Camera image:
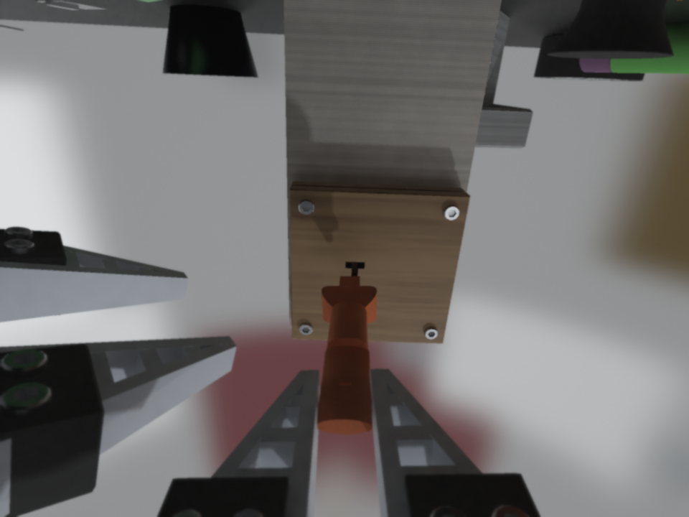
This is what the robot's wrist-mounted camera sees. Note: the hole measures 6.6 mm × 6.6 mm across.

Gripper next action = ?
Tilt the held insert's tail end 3° right, pivoting on its tip. Twist it 3° clockwise, as seen from its tail end. Move the held insert 0.2 cm right. Then slide it straight in.

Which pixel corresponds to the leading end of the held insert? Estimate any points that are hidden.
(350, 284)

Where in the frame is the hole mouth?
(354, 270)

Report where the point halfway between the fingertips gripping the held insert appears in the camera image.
(344, 381)

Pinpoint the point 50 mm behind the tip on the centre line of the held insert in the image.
(345, 402)

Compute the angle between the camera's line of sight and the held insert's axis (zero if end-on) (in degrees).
29°

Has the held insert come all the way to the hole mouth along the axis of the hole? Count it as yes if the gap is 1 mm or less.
No

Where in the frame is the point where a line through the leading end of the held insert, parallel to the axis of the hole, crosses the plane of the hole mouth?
(349, 270)
